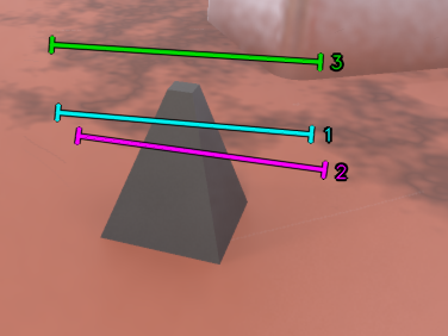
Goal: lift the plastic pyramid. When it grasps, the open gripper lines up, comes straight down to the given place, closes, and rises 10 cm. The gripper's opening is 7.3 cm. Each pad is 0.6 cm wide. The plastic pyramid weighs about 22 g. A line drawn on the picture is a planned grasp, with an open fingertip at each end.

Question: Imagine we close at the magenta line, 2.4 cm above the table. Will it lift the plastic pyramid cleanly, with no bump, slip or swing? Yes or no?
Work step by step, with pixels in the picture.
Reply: Open fingertips: [78, 135] and [324, 169]
Way in: clear.
The fingers overlap it by 2.0 cm from their tips.
Width at the pads: 2.0 cm
Once gripped, the pads press on it about 20° from head-on.
Weight: about 22 g
Center of mass: [178, 181], 0.1 cm horizontally from the middle of where it's gripped
The pads can hold that.
Answer: Yes
